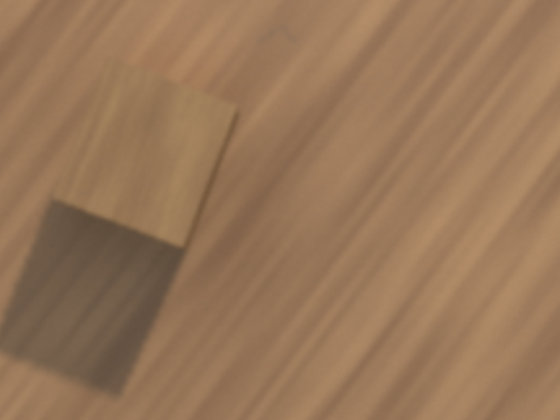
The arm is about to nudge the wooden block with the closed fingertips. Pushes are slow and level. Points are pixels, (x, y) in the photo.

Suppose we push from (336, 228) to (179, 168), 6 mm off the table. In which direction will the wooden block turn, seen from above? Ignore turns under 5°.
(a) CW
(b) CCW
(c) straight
c
